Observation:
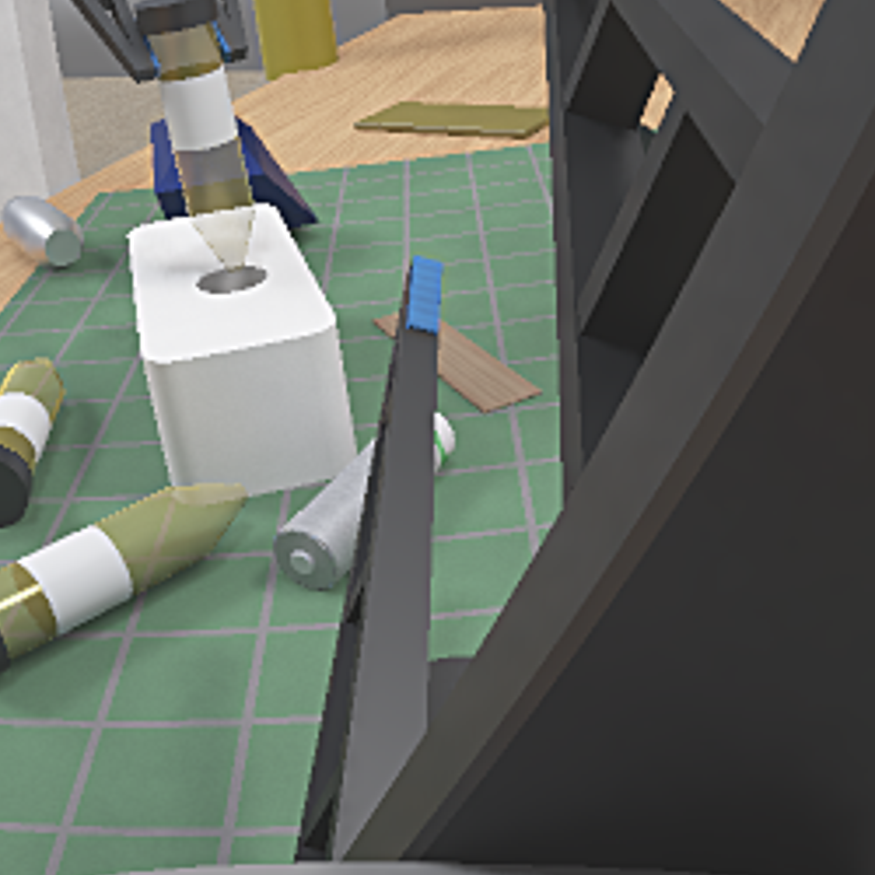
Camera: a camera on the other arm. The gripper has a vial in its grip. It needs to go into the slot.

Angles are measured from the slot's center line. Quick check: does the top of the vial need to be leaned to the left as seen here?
No.

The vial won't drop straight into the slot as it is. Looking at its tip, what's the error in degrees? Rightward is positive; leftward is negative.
+3°

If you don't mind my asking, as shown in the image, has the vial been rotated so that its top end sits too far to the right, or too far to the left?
Its top end sits 3° too far to the left.

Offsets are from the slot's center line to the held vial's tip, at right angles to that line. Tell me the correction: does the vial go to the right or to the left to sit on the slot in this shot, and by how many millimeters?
To the left, 1.3 millimeters
